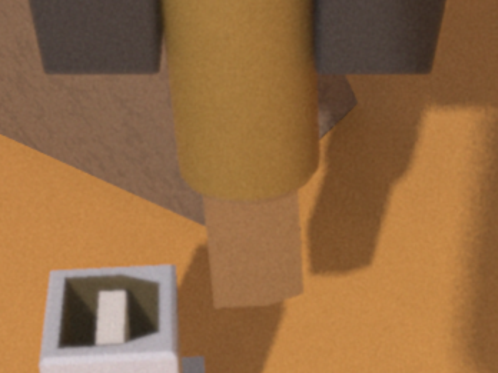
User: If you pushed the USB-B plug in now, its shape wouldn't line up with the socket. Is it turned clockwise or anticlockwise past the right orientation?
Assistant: It's turned clockwise past it.

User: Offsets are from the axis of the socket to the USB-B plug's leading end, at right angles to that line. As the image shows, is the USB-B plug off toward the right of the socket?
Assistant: Yes

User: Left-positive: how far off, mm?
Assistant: -12 mm

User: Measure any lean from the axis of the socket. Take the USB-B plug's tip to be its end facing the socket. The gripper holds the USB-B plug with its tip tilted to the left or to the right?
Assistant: The tip is tilted to the right.

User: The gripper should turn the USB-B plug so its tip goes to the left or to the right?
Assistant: So the tip goes to the left.

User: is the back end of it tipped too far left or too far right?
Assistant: left

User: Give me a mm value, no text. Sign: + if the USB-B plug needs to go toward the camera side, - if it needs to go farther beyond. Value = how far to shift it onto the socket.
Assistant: 3
